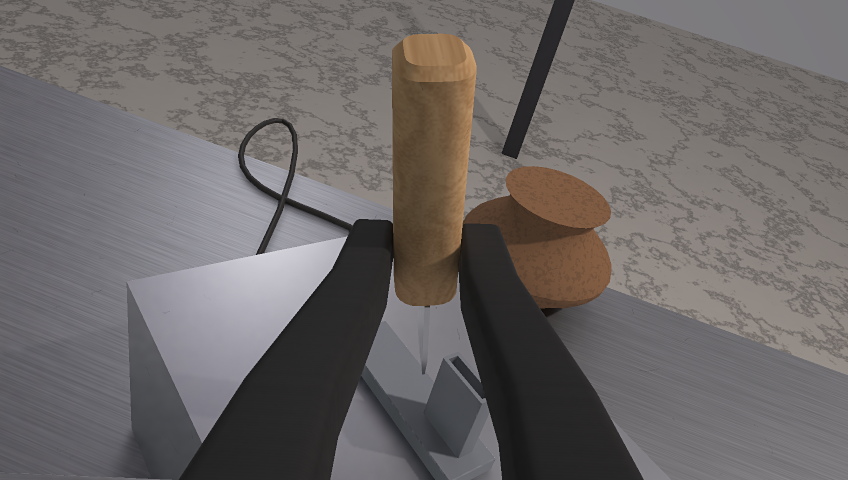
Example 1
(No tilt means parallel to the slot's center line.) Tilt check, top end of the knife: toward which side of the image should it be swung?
Right

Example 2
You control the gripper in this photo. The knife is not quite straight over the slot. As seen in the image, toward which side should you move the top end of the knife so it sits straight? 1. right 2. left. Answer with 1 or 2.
1

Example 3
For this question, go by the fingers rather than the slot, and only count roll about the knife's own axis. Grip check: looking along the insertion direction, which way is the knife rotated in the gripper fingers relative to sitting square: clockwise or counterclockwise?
Counterclockwise

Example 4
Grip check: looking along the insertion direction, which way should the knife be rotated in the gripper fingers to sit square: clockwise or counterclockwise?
Clockwise

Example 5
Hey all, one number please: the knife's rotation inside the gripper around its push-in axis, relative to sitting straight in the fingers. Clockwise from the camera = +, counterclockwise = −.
-7°

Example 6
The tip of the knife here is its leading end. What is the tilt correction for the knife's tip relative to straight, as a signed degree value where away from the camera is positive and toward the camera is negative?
-11°

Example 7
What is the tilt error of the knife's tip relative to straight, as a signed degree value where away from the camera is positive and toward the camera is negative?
+11°

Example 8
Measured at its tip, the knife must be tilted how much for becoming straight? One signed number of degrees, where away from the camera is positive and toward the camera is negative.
-11°

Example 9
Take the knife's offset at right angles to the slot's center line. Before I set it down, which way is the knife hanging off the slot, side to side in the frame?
Left

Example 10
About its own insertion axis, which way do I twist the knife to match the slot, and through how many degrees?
Counterclockwise, through 29 degrees.

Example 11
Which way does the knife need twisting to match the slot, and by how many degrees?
Counterclockwise, 29°

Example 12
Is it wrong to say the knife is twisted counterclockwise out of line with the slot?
Yes
